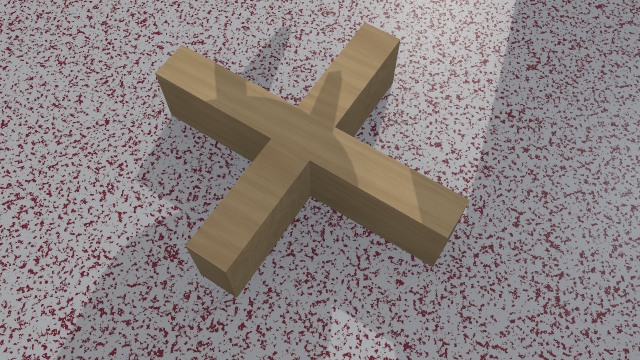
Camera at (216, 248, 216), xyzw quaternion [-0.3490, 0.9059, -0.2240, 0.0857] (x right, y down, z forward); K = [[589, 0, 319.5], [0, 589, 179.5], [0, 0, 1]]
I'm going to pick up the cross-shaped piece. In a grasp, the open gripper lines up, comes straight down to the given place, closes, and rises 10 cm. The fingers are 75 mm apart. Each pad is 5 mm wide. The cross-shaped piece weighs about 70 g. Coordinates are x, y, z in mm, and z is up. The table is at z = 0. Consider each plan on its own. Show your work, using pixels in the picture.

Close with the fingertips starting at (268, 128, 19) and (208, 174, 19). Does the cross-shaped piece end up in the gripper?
Open fingertips: (426, 134) and (483, 321)
Their height above the table: 19 mm
Way in: clear.
The fingers overlap it by 11 mm from their tips.
They meet a corner or a slope.
That's too steep for friction to hold.
Answer: No.

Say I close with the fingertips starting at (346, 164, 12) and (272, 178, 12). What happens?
Open fingertips: (224, 92) and (333, 221)
Their height above the table: 12 mm
Way in: a finger hits the cross-shaped piece at (207, 61).
Answer: A finger hits the cross-shaped piece on the way in.

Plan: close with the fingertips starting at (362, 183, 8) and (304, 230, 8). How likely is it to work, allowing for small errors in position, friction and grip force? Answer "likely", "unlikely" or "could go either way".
Open fingertips: (167, 103) and (174, 269)
Their height above the table: 8 mm
Way in: a finger hits the cross-shaped piece at (161, 67).
Answer: unlikely
